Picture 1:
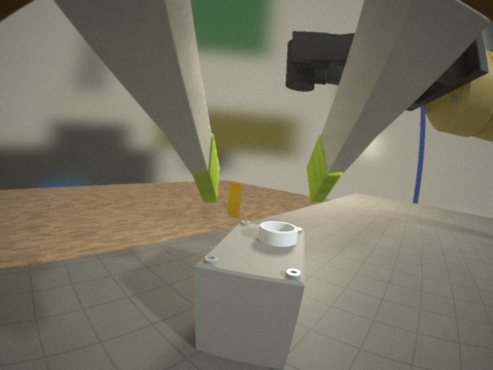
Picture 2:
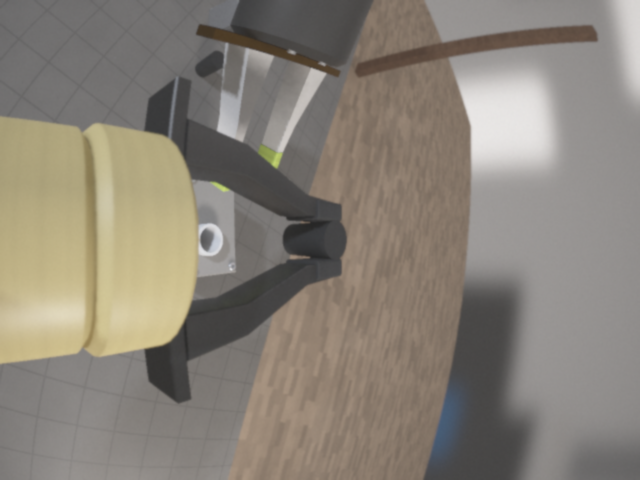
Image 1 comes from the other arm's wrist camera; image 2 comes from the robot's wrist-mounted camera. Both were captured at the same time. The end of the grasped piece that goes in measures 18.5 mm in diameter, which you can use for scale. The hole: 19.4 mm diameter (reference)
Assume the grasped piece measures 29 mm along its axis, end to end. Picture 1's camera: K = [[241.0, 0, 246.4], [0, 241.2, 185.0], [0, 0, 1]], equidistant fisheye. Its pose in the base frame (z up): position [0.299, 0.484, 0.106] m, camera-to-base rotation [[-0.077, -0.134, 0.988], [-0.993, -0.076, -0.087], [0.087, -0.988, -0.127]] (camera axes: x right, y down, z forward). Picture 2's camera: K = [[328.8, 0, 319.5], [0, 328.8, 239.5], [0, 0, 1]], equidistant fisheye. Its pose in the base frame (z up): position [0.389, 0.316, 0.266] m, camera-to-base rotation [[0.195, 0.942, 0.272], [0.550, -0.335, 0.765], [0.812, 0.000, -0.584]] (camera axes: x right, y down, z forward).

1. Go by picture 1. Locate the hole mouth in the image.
(279, 226)
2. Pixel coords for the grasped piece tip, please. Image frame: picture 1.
(299, 87)
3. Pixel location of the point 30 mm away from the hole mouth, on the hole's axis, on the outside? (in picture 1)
(284, 177)
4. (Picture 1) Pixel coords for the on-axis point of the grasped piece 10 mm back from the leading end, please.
(301, 72)
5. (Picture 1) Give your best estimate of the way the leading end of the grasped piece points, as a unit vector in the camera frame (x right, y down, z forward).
[-0.12, 0.98, 0.13]
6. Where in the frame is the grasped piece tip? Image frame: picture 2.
(293, 239)
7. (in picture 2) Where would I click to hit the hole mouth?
(210, 239)
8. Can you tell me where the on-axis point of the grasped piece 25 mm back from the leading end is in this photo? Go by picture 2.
(330, 239)
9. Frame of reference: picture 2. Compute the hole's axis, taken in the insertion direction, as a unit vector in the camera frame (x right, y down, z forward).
[-0.81, 0.00, 0.58]
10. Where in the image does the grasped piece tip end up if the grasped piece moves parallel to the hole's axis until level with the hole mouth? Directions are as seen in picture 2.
(205, 239)
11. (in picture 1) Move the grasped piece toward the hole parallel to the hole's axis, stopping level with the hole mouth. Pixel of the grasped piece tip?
(286, 227)
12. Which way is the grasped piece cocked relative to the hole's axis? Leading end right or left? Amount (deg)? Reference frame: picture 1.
left, 2 degrees
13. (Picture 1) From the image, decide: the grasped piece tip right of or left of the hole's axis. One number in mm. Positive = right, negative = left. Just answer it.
4.6
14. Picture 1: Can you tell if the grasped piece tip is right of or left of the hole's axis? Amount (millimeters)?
right, 4.6 mm
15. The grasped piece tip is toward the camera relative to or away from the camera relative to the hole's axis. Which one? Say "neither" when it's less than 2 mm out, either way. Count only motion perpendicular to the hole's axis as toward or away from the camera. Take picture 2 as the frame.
toward
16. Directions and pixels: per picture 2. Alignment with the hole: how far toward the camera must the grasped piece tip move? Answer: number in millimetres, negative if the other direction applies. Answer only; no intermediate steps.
-4.6
